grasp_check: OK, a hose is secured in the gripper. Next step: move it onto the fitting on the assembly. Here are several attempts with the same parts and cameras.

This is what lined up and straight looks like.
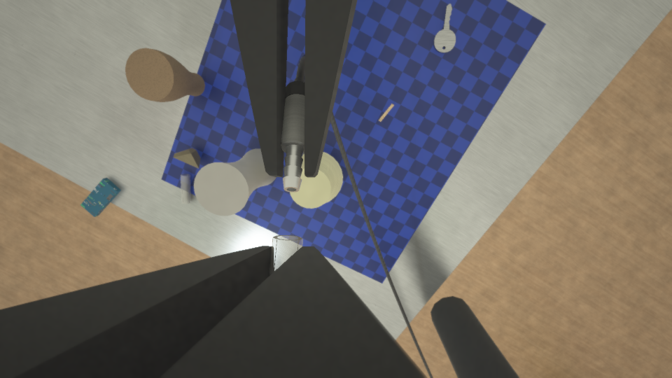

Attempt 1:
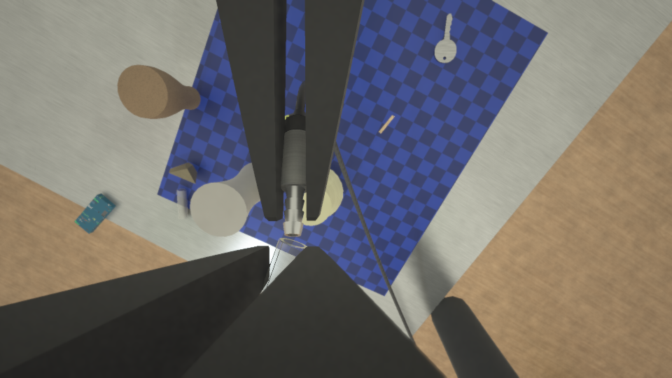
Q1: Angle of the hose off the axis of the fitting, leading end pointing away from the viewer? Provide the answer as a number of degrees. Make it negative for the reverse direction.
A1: -21
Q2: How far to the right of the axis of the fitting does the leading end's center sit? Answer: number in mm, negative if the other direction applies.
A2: 1
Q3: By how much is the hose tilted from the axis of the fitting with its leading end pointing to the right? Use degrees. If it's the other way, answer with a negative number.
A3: 16
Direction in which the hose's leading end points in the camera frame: [0.33, -0.94, 0.05]
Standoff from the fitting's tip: 4 mm

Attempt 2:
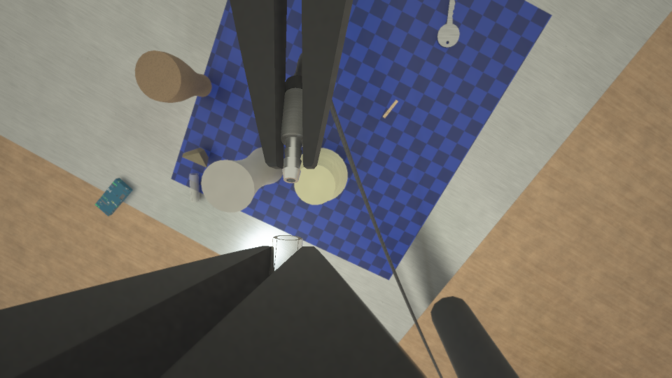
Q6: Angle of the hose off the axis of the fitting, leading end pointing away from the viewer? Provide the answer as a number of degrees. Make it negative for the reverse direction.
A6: 0
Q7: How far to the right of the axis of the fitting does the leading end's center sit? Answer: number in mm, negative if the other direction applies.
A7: 1
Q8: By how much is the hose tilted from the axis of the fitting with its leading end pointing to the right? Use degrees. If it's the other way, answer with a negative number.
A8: 0
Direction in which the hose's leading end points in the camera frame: [0.01, -0.93, 0.36]
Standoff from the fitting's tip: 28 mm

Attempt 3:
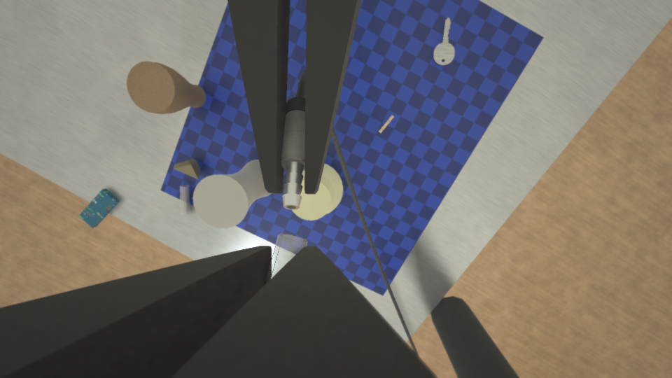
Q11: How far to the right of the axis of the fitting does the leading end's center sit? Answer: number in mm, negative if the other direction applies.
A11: 2
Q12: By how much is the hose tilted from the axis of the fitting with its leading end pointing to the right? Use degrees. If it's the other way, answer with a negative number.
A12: 11
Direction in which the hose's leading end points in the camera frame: [0.20, -0.90, 0.39]
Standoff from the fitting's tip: 14 mm

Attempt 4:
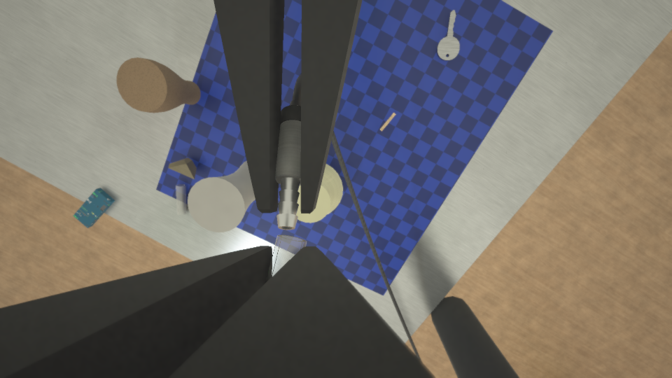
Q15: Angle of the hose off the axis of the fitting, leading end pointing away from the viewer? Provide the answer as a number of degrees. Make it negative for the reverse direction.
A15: -2
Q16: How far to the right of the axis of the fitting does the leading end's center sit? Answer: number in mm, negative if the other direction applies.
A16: 3
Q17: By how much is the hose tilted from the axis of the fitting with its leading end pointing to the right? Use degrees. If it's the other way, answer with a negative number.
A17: 9
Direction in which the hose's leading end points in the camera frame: [0.17, -0.92, 0.34]
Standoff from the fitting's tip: 3 mm

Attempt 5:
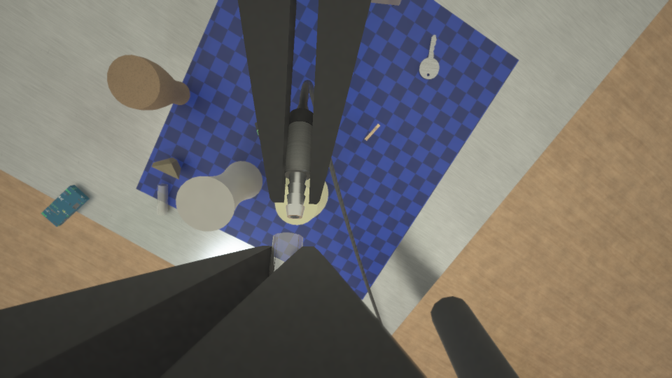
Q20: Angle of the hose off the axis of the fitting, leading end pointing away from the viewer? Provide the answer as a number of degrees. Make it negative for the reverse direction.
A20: 5
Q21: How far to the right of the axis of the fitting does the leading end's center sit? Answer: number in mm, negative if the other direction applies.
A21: -2
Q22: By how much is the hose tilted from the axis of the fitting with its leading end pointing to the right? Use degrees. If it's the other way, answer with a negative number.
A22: 1
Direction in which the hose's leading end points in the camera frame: [0.01, -0.88, 0.47]
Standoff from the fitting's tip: 10 mm

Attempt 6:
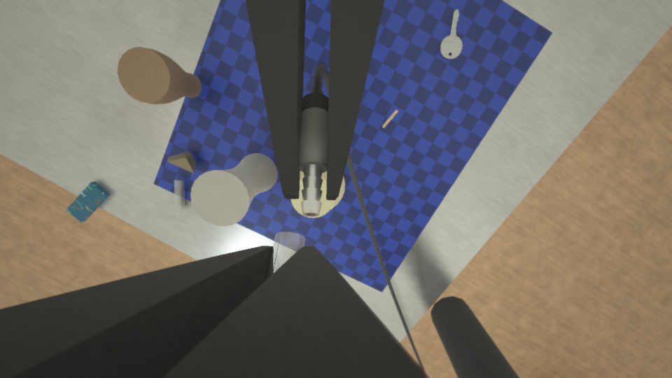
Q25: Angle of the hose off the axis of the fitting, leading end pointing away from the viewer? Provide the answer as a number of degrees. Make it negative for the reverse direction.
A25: 9
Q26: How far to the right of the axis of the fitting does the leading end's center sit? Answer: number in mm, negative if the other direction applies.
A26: -8
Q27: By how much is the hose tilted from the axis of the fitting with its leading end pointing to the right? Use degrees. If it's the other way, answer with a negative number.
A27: 5
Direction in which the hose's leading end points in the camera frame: [0.08, -0.86, 0.51]
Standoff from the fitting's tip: 8 mm

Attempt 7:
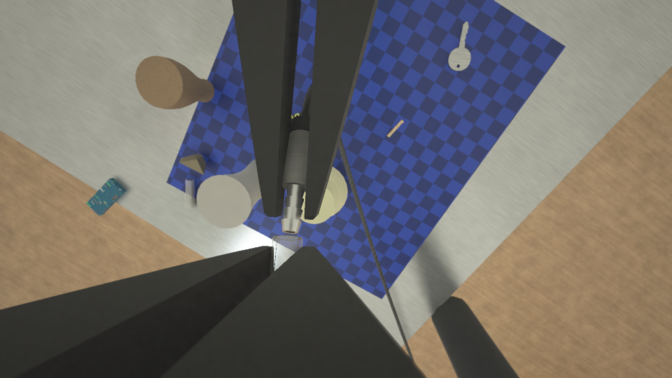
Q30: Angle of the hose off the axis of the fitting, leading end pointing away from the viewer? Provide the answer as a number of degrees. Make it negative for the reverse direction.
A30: 1
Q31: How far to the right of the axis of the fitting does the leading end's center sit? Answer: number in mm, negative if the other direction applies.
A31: -1
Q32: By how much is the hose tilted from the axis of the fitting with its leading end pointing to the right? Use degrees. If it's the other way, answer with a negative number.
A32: -3
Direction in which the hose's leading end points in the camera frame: [0.01, -0.93, 0.36]
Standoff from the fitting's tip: 3 mm
